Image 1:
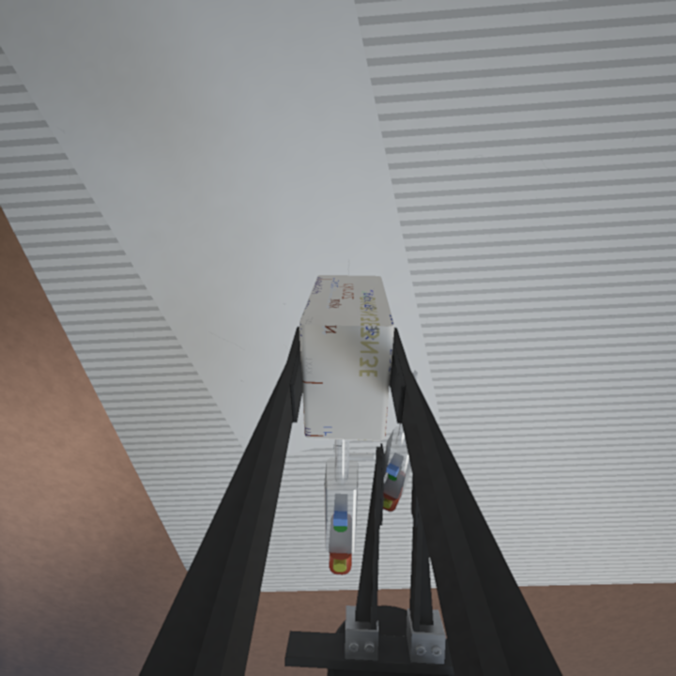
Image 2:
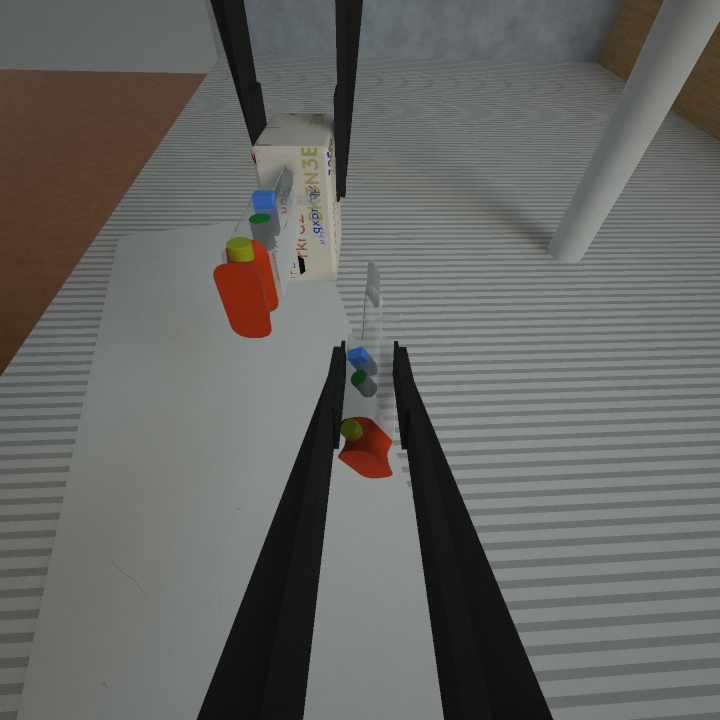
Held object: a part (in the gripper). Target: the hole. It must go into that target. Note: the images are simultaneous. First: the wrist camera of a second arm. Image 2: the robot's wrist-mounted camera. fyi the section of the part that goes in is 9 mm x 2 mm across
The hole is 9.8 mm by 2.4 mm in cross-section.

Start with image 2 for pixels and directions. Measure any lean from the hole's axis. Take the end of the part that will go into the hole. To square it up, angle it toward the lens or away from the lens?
Away from the lens
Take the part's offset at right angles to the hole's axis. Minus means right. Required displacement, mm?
30.5 mm
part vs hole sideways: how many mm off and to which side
30.5 mm, right
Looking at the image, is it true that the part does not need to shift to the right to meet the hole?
Yes
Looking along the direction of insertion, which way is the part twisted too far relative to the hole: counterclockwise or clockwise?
counterclockwise
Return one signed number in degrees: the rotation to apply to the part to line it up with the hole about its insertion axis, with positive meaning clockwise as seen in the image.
26
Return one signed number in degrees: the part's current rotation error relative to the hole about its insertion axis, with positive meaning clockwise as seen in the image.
-26
